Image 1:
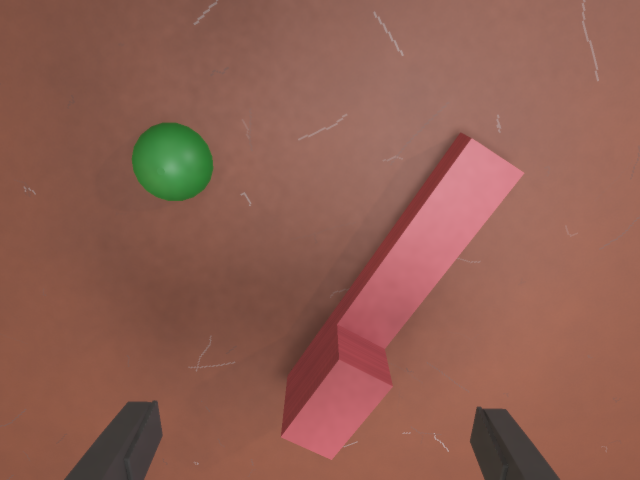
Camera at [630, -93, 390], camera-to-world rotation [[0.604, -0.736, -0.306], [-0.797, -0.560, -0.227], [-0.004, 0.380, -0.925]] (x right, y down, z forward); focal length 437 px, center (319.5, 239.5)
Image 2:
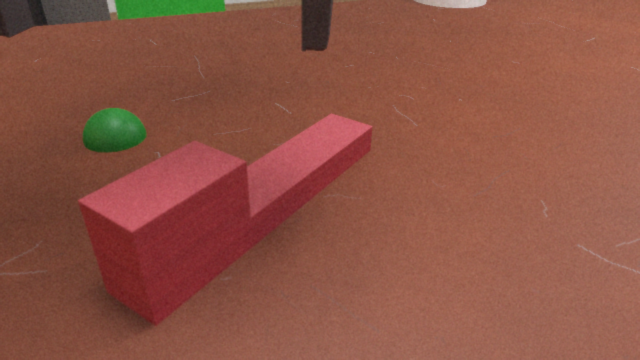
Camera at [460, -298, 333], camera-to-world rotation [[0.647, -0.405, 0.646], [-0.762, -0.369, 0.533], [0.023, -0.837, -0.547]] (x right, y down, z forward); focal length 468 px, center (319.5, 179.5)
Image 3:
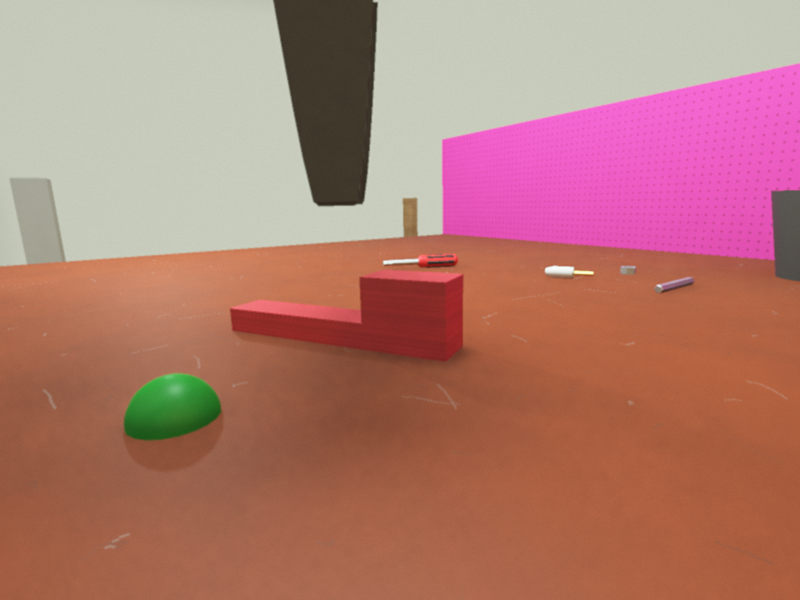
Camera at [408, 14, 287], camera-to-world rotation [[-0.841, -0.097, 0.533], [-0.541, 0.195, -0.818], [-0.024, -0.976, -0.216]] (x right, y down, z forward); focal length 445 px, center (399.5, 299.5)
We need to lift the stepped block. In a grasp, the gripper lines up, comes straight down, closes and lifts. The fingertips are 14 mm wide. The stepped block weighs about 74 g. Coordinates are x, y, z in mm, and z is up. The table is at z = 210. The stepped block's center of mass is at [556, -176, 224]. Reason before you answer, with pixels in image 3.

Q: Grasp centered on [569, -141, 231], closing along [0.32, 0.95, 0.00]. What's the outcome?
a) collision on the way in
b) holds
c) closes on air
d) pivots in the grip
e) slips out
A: Open fingertips: [196, 335] and [377, 301]
Their height above the table: 21 mm
Way in: a finger hits the stepped block at [383, 272].
Answer: a
